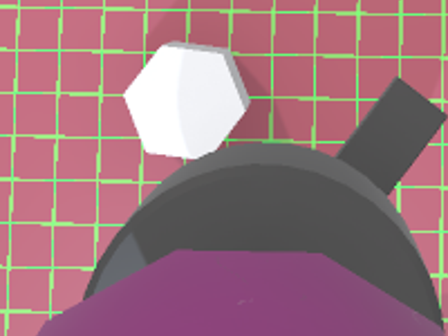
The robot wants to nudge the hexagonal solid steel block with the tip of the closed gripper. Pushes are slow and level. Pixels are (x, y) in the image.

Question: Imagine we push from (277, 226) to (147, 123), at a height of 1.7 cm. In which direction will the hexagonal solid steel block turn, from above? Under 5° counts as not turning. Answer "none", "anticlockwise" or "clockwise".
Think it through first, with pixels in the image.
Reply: In the image, it goes mostly left.
The center of mass is at (189, 98).
The push's line passes below the center of mass.
Pushing left, below the center of mass, turns it clockwise.
Answer: clockwise
